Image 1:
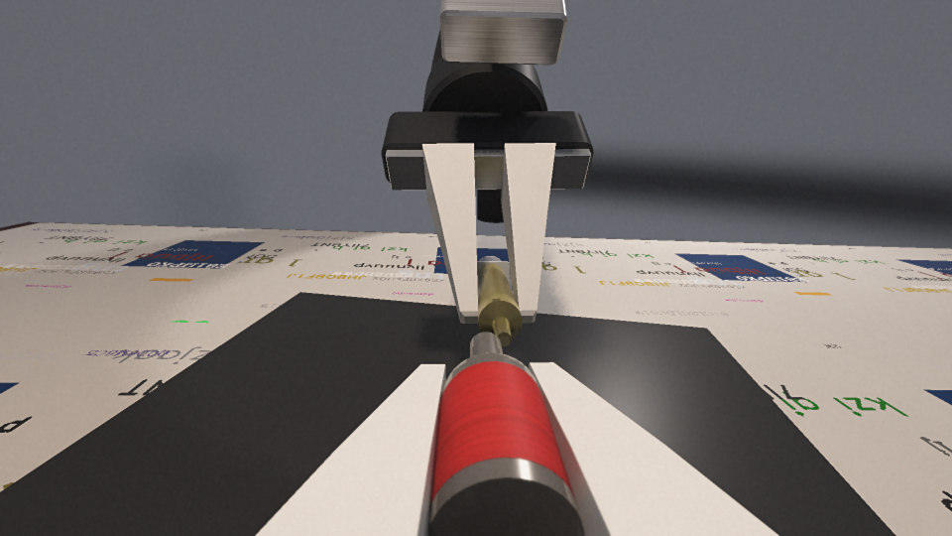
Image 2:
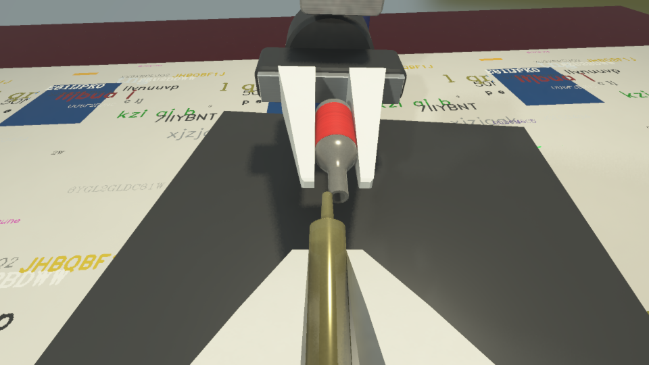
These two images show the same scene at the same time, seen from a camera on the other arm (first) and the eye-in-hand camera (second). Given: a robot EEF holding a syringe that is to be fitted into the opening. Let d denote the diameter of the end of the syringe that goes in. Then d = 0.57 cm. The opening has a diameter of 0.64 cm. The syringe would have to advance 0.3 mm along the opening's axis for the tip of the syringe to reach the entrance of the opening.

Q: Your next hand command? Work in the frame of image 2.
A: Swing the syringe's rear end 4° nearer to the camera, pivoting on its leading end. Move the syringe 5.3 mm to the right and 2.5 mm further from the camera. Then push it straight in.
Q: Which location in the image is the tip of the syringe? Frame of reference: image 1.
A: [503, 339]
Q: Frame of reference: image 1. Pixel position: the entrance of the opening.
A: [485, 346]
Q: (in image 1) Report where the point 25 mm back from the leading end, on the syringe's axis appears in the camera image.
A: [498, 315]
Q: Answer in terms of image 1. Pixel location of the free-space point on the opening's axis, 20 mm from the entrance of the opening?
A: [483, 321]
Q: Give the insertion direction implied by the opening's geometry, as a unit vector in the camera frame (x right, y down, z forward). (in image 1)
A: [0.02, 0.25, -0.97]
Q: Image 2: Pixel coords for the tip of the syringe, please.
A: [327, 194]
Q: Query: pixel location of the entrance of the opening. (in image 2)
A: [338, 197]
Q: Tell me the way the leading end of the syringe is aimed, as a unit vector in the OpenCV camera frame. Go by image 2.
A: [0.00, -0.78, 0.62]
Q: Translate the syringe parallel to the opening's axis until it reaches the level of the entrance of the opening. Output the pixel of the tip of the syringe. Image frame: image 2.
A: [327, 194]
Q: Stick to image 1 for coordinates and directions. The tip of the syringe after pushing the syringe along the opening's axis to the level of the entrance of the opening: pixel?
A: [503, 339]
